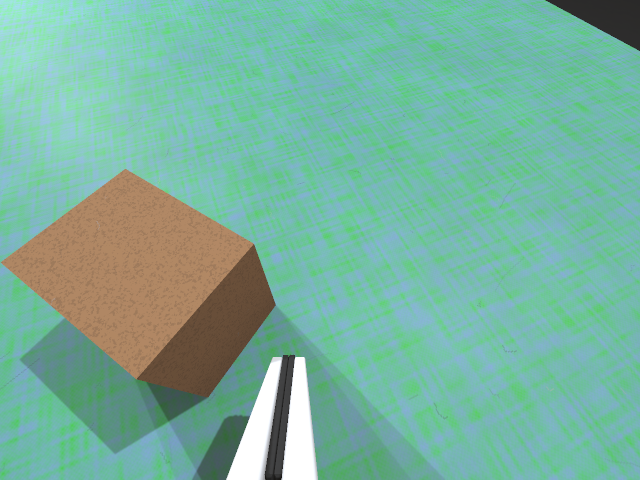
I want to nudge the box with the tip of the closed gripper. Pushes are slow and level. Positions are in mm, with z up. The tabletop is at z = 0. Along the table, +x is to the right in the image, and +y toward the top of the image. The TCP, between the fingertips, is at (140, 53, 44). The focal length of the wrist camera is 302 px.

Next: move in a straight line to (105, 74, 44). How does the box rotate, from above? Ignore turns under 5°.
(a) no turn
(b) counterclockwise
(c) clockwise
a

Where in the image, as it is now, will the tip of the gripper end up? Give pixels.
(200, 308)

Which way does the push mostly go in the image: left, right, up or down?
left
